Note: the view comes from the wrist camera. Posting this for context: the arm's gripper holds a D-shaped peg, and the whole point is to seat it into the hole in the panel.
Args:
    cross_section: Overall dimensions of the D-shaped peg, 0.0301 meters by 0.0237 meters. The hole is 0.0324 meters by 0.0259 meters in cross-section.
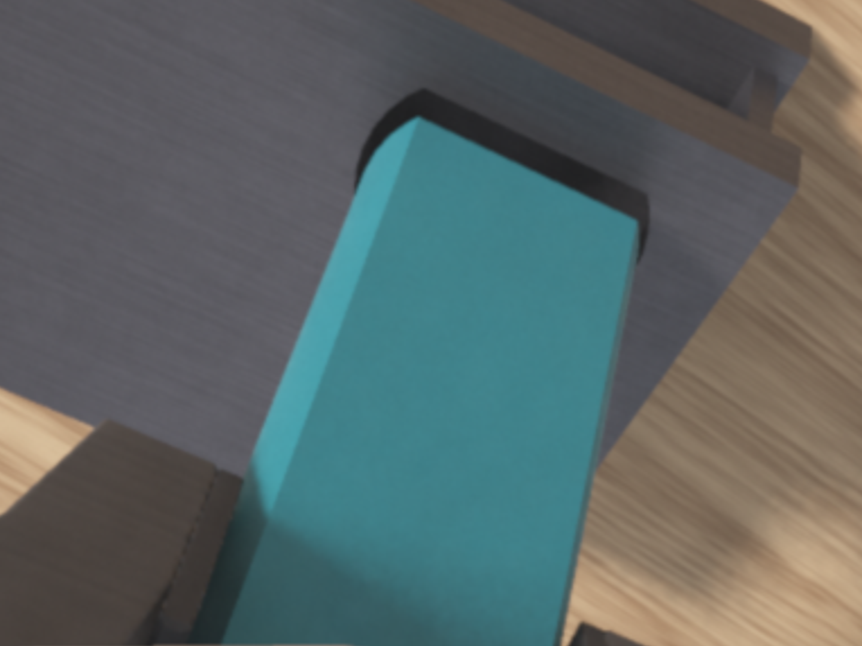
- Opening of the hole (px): (500, 210)
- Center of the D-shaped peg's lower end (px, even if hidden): (498, 224)
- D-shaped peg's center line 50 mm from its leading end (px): (397, 569)
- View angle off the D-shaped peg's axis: 37°
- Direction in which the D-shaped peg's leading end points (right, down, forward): [0.20, -0.75, 0.63]

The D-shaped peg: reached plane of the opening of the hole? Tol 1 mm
No
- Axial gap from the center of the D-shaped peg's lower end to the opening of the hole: 3.6 mm
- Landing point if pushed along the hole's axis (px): (504, 204)
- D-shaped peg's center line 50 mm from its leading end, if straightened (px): (398, 569)

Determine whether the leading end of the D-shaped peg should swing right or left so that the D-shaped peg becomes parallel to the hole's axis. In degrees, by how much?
0°

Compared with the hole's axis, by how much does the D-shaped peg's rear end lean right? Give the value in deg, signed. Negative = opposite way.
0

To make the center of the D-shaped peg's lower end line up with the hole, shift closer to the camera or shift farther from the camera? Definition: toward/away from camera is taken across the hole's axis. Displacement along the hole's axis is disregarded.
Farther

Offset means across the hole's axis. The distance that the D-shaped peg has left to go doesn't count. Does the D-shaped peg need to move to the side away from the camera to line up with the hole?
Yes
